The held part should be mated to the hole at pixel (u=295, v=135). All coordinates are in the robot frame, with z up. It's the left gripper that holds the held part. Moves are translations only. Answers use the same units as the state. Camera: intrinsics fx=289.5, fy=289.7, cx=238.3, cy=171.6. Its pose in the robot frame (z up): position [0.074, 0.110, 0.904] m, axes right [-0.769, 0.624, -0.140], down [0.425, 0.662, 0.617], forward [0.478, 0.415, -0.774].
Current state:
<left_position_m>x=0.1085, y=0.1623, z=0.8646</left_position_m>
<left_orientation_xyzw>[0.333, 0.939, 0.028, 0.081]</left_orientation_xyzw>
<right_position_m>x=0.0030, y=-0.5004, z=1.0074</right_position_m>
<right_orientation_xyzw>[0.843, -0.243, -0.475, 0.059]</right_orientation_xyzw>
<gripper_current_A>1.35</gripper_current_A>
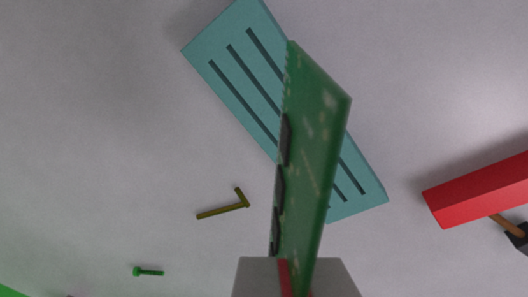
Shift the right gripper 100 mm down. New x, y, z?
x=0.0030, y=-0.5004, z=0.9074
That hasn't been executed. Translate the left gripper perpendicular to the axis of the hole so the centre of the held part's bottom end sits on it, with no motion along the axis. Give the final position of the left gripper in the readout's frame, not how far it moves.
x=0.1044, y=0.1696, z=0.8646
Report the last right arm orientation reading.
[0.843, -0.243, -0.475, 0.059]
